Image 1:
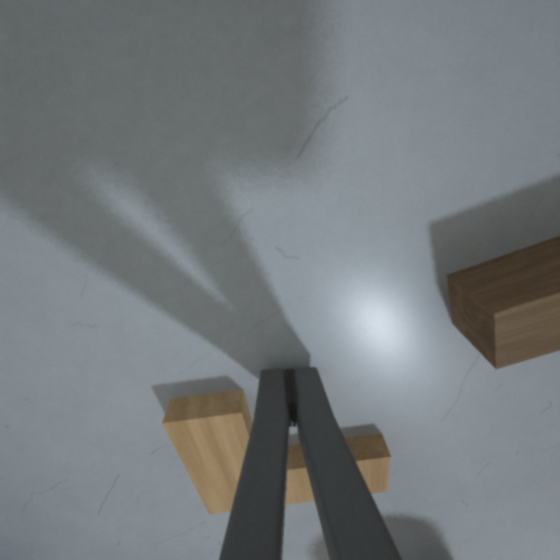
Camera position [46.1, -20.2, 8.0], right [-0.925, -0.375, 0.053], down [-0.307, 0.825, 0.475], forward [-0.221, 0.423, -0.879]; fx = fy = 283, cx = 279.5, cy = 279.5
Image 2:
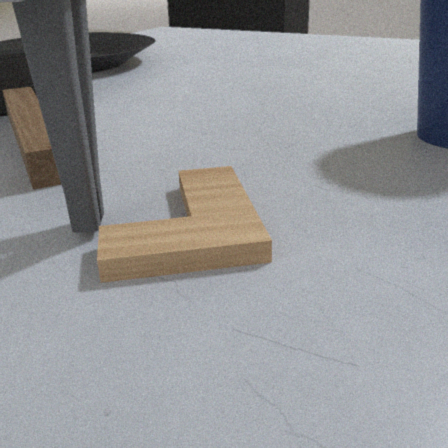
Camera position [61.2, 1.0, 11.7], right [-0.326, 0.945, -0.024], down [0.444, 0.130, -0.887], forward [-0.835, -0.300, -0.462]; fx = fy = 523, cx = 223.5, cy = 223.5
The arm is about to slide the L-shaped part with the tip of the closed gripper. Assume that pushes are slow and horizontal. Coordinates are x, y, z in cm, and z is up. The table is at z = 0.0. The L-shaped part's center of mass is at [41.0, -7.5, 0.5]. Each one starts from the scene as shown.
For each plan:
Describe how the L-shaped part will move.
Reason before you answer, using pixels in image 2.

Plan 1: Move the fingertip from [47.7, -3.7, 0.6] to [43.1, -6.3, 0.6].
Center of mass: [198, 221]
Path: [231, 320] to [207, 245]
Looking along the push, its line passes 0.1 cm right of the center of mass.
That leaves almost no lever to turn it.
Answer: It slides along with almost no turn.

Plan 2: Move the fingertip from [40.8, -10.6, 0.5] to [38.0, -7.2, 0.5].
Center of mass: [198, 221]
Path: [142, 212] to [224, 197]
Looking along the push, its line passes 2.1 cm left of the center of mass.
Pushing on the left turns it clockwise.
Answer: It slides, and turns clockwise by about 25° (seen from above).
